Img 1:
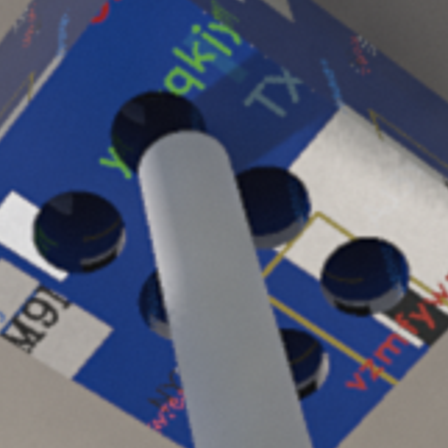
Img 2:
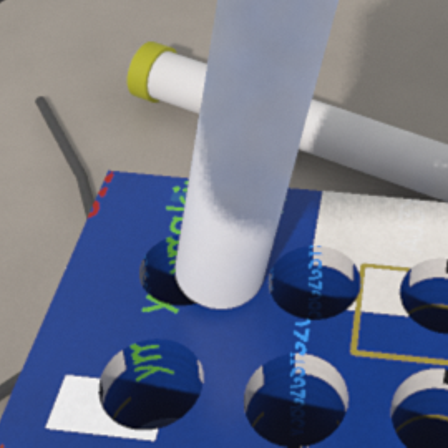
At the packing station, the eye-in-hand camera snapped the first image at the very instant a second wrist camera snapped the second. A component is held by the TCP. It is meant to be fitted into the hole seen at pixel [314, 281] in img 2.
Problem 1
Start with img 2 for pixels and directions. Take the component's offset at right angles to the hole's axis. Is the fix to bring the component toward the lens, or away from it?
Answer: Toward the lens, 1.4 mm.
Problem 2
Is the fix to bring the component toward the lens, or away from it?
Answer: Toward the lens, 1.4 mm.
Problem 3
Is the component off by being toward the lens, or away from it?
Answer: Away from the lens, 1.4 mm.
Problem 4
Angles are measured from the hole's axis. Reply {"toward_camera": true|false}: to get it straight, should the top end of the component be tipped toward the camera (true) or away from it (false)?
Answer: {"toward_camera": false}
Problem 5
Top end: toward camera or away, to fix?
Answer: away
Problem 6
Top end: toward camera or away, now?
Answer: toward
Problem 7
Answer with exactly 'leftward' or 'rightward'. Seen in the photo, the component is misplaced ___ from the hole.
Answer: leftward
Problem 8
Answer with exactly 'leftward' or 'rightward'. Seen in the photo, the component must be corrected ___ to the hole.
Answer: rightward
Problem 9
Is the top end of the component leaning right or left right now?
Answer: Right
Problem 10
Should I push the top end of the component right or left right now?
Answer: Left
